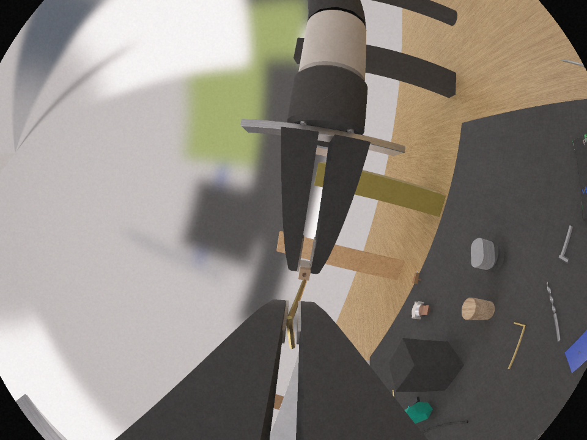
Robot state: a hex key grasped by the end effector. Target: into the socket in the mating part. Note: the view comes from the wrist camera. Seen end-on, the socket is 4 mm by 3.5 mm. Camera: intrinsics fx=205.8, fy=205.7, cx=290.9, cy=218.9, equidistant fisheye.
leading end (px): (304, 281)
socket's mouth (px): (304, 274)
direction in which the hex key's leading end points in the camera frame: [0.20, -0.10, 0.97]
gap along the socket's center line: 9 mm
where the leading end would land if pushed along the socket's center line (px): (304, 276)
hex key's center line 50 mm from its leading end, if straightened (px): (306, 321)
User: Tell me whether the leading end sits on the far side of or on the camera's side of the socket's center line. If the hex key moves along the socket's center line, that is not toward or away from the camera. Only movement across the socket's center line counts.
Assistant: far side
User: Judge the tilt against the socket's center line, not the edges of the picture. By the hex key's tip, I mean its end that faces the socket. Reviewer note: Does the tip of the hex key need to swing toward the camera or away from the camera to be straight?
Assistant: The tip needs to swing 1.8° toward the camera.
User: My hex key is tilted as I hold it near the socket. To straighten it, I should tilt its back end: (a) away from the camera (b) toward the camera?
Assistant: a
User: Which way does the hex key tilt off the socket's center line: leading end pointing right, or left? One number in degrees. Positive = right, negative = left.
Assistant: 9.1
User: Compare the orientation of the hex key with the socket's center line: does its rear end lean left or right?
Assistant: left
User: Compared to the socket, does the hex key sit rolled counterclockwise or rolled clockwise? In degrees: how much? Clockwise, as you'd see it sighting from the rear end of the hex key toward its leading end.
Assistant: Unclear from this view: somewhere between 6.0° counterclockwise and 63.0° counterclockwise. I'd look again from closer, or from another side.
